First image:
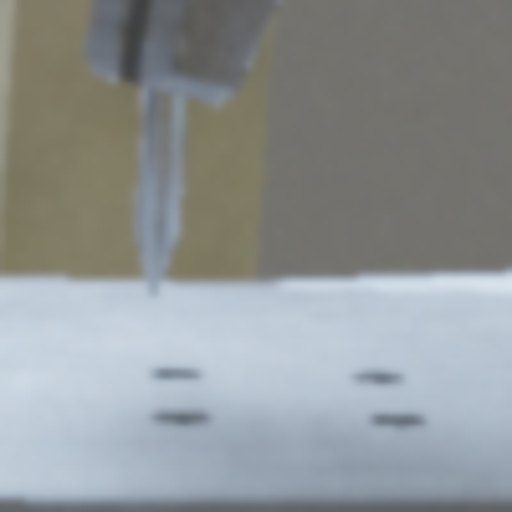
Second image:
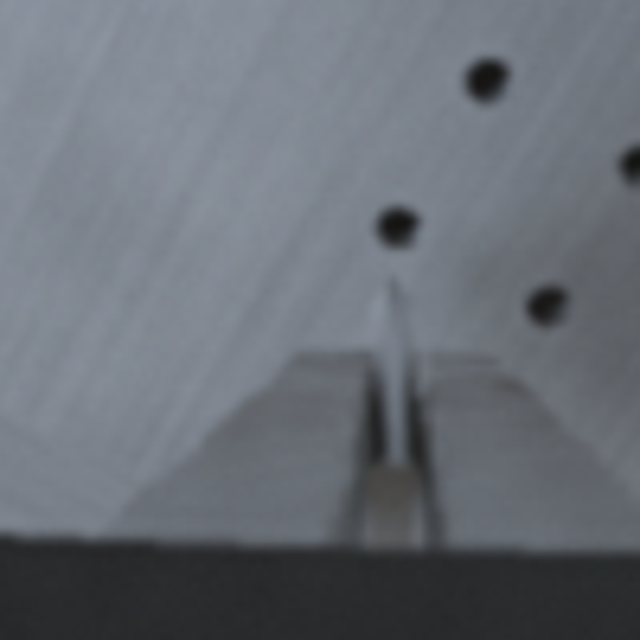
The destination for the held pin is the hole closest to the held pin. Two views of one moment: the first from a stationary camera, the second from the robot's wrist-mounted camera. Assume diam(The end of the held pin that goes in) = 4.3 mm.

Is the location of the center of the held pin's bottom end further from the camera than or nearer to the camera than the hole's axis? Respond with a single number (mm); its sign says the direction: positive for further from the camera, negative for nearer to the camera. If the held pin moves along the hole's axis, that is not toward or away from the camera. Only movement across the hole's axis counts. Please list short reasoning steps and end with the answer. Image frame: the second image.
The second image: tip at (394, 281), hole at (399, 228)
The first image: tip at (153, 295), hole at (176, 374)
Let g be the gap along the axis, d the offset away from the second image's camera, and s the offset to the right in the second image
s ≈ -0.4 mm
In the second image it looks 5.9 mm out along the axis: 0.38 g + 0.92 d = 5.9
In the first image it looks 7.7 mm out along the axis: 0.98 g - 0.1 d - 0.17 s = 7.7
Solving: g = 8.1 mm, d = 3.1 mm
Answer: +3.1
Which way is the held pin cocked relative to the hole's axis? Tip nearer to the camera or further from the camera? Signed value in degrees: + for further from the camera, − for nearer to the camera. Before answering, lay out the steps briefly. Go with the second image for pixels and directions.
If it were straight, the held pin would be seen about 25° from end-on
It's seen about 26° from end-on
Its rear end leans 26 - 25 = 1° further from the camera, so its tip points nearer to the camera
Answer: -1
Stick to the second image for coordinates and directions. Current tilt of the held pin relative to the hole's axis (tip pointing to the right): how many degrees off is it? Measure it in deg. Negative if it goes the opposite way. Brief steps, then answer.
Tip at (394, 281)
30 mm back along its center line: (395, 420)
If it were straight, that would be at (390, 414)
The difference has a component of 5.3 px to the right
At about 10.64 px/mm, that's 5.3 / 10.64 = 0.5 mm
Its rear end leans asin(0.5 / 30) = 1° that way, so its tip points to the left
Answer: -1
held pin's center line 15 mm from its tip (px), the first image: (160, 148)
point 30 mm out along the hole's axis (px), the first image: (195, 80)
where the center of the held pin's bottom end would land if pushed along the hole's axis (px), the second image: (395, 252)
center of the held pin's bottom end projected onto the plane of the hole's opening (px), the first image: (148, 375)
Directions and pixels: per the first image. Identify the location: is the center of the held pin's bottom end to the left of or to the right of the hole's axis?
left
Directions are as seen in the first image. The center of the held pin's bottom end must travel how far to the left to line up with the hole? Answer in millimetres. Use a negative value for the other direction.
-2.8
